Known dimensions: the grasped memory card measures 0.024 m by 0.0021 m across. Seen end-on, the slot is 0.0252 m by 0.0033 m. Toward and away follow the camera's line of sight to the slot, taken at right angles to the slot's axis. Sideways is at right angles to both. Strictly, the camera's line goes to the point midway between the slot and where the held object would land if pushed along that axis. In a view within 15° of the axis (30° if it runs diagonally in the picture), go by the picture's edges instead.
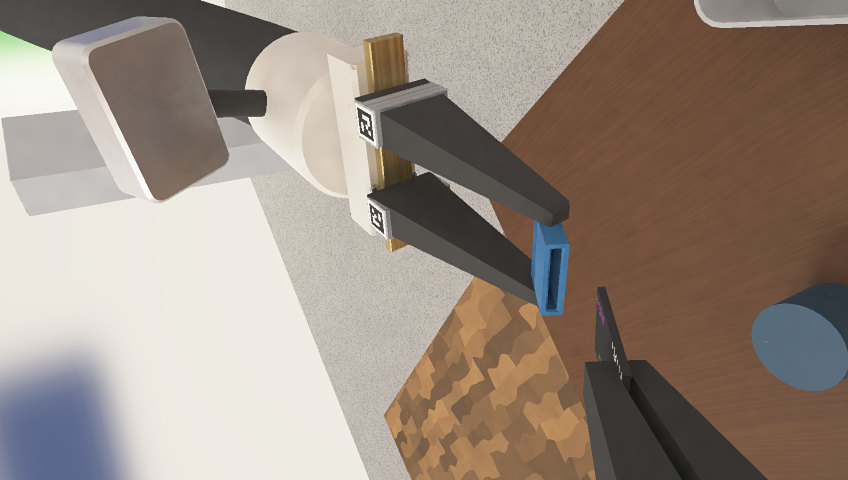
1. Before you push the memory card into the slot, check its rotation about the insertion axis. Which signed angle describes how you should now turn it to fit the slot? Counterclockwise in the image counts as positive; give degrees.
-4°
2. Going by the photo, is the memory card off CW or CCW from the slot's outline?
It's off 4° CCW.
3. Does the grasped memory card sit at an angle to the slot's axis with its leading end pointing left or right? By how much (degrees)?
right, 4°
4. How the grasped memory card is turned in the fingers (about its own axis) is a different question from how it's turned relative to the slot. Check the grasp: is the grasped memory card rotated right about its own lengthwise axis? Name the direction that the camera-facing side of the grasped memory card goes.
no
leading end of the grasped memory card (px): [599, 318]
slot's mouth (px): [554, 281]
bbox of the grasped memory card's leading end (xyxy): [594, 286, 605, 348]
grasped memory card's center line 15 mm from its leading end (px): [609, 356]
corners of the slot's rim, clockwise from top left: [551, 250], [562, 249], [556, 310], [547, 310]
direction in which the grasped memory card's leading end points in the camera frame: [0.08, -0.57, 0.82]
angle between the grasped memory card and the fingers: 13°
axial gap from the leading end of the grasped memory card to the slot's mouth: 22.0 mm
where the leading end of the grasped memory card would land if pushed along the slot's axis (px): [582, 272]
